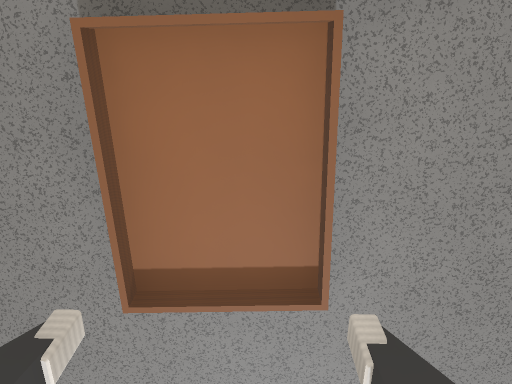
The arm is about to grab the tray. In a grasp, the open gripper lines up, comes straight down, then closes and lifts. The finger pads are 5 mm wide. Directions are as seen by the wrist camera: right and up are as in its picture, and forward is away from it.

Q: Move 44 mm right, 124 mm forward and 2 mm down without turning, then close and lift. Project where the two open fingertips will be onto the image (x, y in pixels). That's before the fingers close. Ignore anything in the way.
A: (257, 252) and (372, 254)

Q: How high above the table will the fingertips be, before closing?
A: 9 mm

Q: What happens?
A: It's held firmly, and lifts cleanly.

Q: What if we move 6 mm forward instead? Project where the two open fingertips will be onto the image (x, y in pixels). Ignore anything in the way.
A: (94, 314) and (342, 318)

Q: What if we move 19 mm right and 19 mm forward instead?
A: (174, 300) and (395, 304)

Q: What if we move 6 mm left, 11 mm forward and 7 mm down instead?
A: (80, 333) and (317, 337)
